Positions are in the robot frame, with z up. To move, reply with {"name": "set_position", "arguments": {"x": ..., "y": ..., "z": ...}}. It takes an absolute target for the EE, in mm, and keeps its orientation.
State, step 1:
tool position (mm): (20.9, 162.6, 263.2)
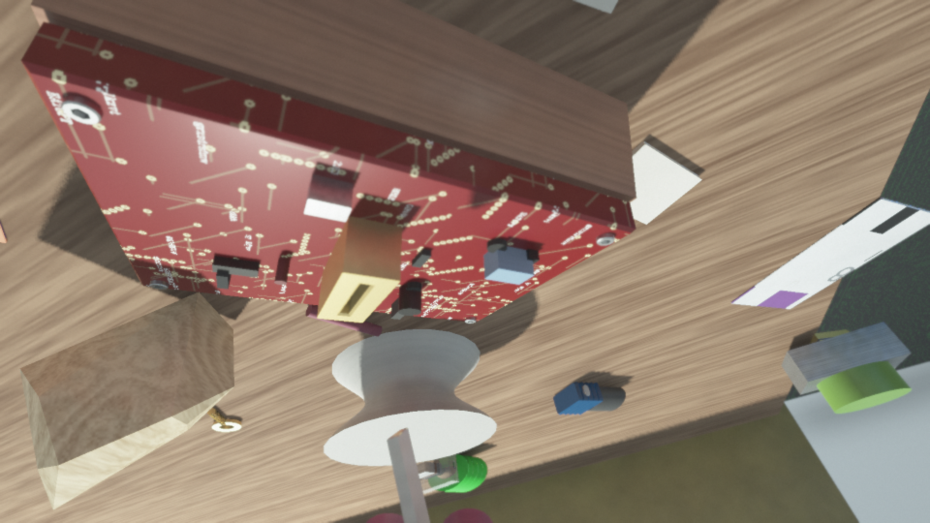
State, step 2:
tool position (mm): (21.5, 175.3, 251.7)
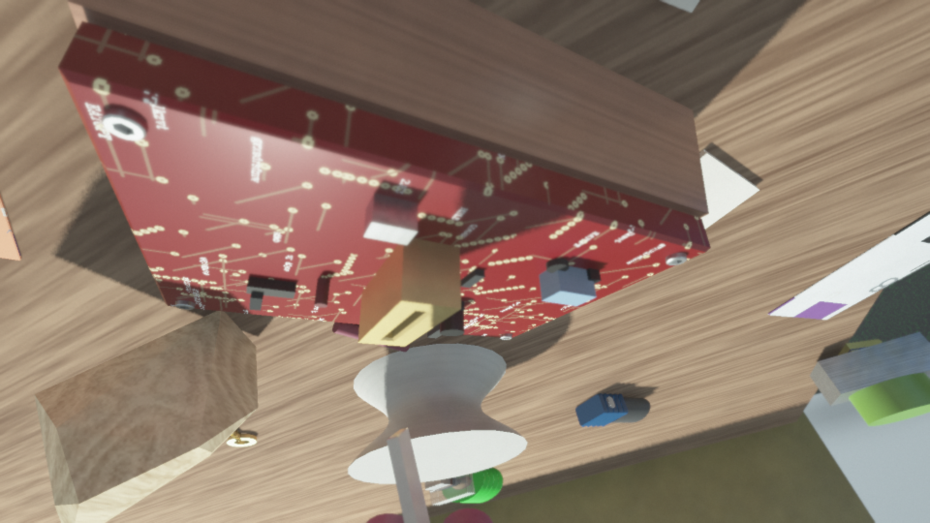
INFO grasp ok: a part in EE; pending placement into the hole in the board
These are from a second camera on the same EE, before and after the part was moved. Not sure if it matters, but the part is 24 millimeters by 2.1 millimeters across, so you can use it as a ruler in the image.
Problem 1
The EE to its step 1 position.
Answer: {"name": "set_position", "arguments": {"x": 20.9, "y": 162.6, "z": 263.2}}

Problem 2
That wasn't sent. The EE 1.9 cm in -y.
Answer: {"name": "set_position", "arguments": {"x": 21.5, "y": 156.3, "z": 251.7}}
